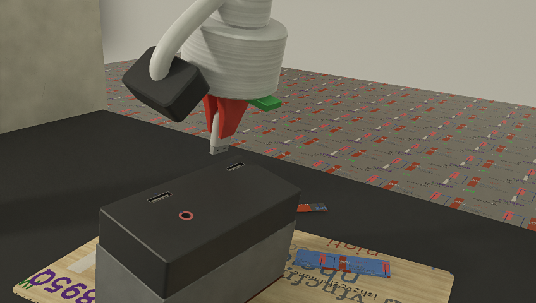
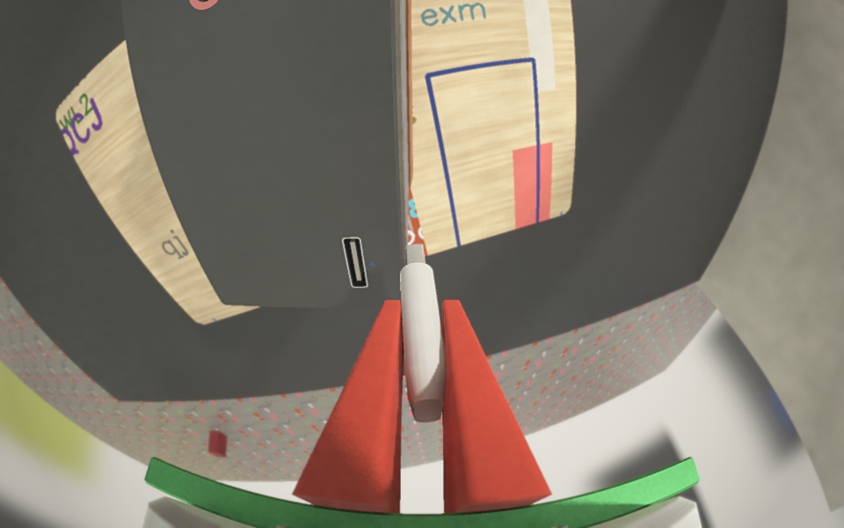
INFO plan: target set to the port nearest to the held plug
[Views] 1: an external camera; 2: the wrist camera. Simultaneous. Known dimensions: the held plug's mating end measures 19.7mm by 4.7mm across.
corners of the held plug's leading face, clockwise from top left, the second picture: [405, 244], [423, 243], [422, 292], [407, 292]
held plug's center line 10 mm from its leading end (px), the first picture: [220, 141]
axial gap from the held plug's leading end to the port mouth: 7.4 mm
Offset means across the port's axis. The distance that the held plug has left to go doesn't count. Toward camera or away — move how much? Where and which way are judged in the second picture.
6.5 mm away from the camera.
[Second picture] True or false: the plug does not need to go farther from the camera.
False
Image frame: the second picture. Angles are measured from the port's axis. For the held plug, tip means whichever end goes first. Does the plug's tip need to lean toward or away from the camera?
It needs to lean away from the camera.
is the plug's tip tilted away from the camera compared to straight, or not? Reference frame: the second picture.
no
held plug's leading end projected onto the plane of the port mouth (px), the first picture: [217, 159]
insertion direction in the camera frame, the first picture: [-0.18, 0.88, 0.45]
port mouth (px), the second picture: [355, 264]
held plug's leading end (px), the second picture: [414, 270]
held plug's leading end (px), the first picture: [218, 152]
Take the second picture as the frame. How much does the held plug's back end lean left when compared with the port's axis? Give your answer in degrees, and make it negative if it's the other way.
-4
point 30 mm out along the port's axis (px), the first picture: [240, 136]
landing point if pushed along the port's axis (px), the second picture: [414, 253]
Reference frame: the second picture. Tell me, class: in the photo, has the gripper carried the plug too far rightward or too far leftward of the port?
It has carried it too far rightward.
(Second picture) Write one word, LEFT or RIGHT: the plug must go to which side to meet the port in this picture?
LEFT
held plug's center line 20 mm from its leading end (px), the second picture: [420, 329]
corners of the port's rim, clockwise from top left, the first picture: [225, 168], [240, 162], [244, 164], [229, 170]
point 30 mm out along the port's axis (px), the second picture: [341, 344]
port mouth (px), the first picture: [235, 166]
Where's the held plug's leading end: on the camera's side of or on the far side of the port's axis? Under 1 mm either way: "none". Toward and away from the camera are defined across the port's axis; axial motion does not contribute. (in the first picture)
far side
